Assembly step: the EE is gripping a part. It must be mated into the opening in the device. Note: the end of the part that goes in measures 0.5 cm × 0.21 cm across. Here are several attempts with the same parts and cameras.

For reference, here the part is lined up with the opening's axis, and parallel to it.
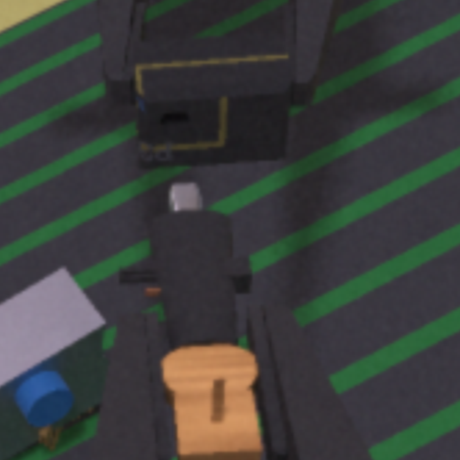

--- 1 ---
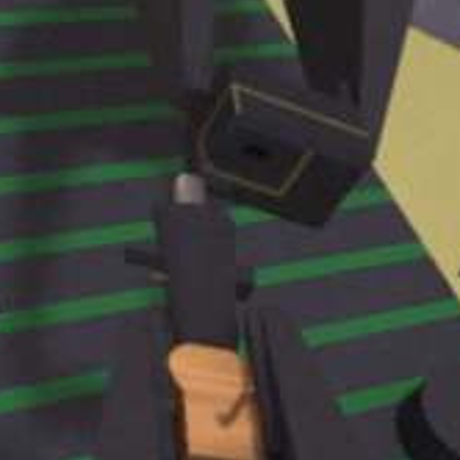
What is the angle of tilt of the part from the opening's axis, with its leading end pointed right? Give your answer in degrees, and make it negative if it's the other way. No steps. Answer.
2

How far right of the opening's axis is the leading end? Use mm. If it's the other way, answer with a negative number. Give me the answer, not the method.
-10.8
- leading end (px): (190, 180)
